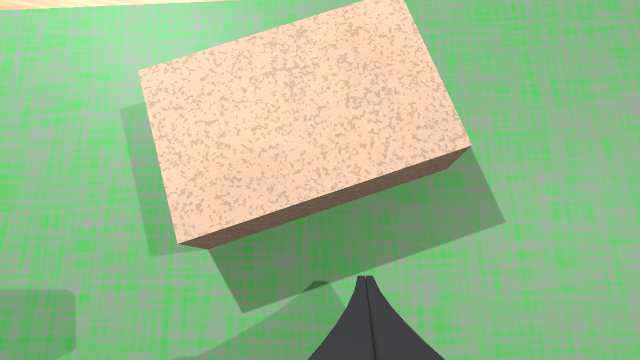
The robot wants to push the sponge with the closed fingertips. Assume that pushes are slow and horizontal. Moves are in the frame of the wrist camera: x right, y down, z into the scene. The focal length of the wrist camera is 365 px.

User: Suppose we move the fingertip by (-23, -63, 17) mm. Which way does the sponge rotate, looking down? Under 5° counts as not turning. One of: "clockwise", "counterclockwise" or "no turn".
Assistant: no turn

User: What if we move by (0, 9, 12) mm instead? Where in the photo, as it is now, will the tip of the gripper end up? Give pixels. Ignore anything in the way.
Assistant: (360, 308)
